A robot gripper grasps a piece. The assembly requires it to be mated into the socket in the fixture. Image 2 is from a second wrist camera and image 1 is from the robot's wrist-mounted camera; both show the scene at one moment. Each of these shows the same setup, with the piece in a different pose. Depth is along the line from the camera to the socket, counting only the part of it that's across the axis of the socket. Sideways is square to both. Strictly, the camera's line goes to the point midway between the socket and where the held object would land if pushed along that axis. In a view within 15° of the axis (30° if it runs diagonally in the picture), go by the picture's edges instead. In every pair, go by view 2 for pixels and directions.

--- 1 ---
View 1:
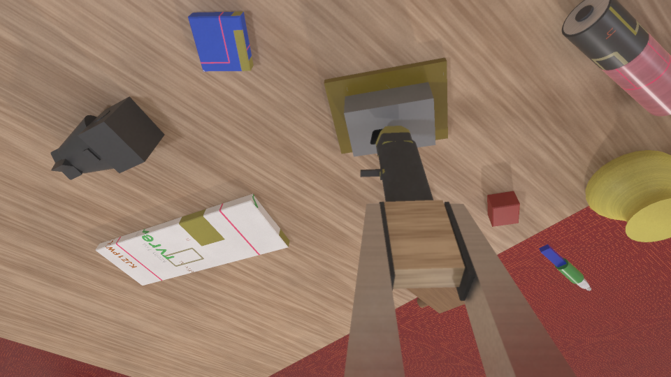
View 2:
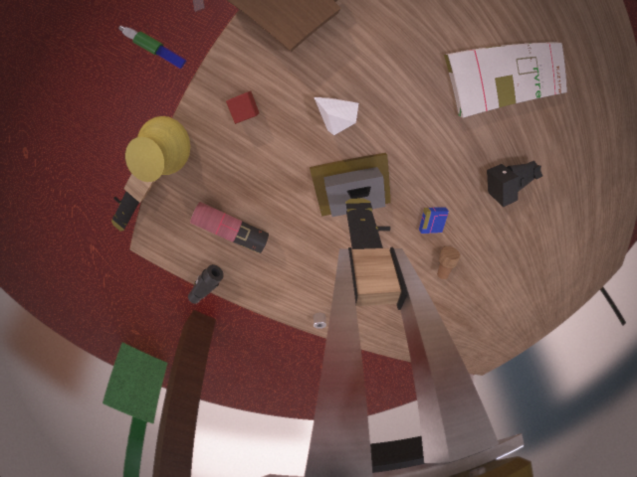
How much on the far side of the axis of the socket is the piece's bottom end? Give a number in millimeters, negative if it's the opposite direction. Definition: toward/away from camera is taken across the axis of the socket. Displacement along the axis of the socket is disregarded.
4.0

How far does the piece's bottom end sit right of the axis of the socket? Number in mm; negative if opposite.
-4.2

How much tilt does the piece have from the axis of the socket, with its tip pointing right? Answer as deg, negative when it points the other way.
3

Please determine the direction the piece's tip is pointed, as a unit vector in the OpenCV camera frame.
[0.00, -0.65, 0.76]

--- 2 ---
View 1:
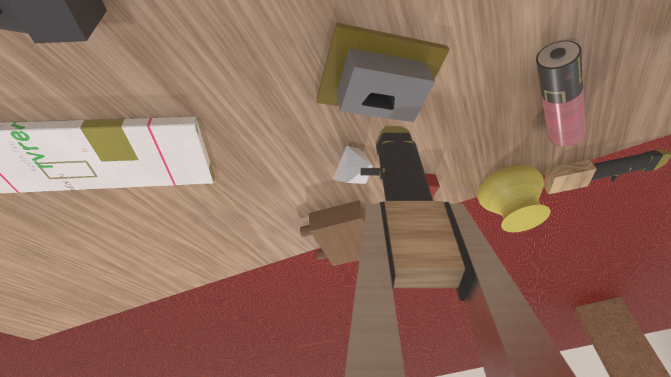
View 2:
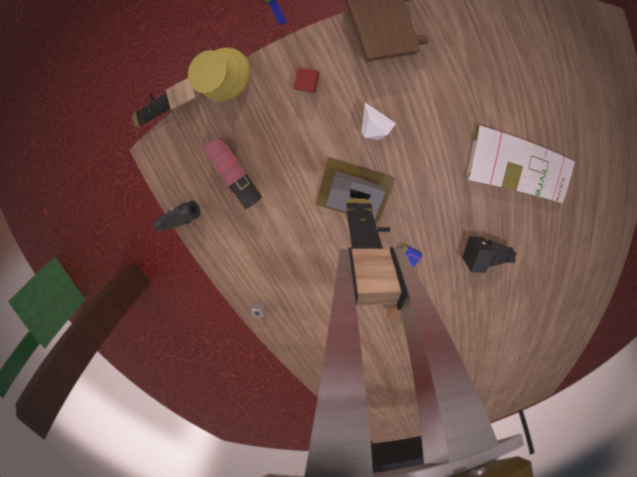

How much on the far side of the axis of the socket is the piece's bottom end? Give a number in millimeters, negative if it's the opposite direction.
-3.7

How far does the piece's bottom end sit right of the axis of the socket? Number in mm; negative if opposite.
-2.6

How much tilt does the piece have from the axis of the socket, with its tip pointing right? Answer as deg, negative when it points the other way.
-4

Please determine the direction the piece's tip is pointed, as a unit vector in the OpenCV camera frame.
[0.00, -0.65, 0.76]
